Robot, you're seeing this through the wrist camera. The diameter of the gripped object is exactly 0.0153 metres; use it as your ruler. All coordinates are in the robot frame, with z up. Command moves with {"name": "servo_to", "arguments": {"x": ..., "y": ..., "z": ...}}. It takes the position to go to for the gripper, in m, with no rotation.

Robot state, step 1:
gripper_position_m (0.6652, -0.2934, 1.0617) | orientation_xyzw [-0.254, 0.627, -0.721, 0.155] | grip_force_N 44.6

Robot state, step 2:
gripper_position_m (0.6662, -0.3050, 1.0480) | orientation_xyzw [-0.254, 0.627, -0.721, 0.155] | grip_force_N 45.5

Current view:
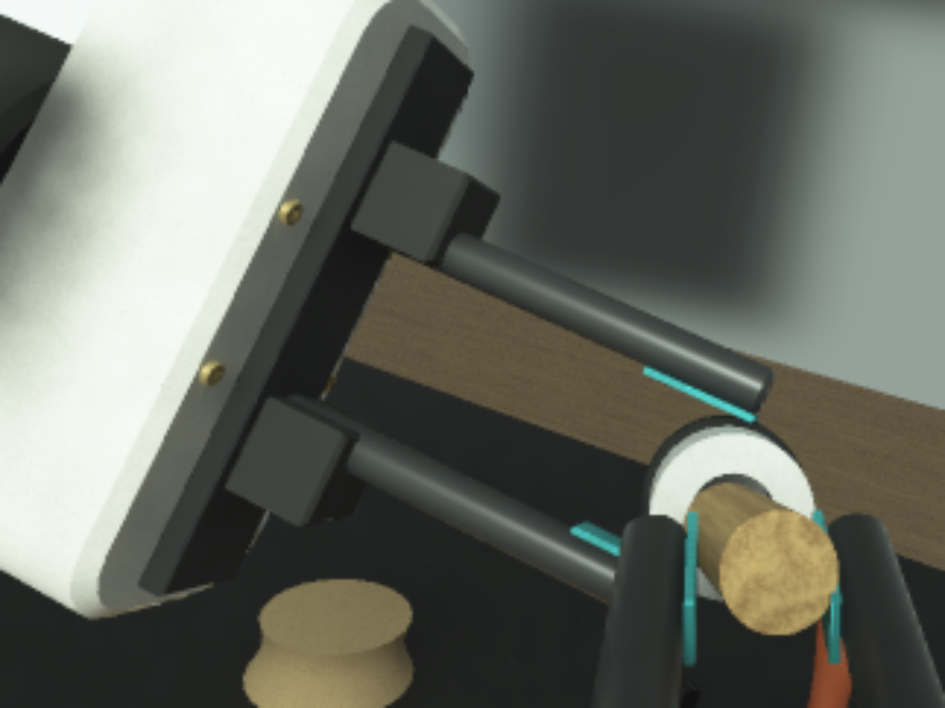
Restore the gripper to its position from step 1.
{"name": "servo_to", "arguments": {"x": 0.6652, "y": -0.2934, "z": 1.0617}}

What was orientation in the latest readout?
[-0.254, 0.627, -0.721, 0.155]
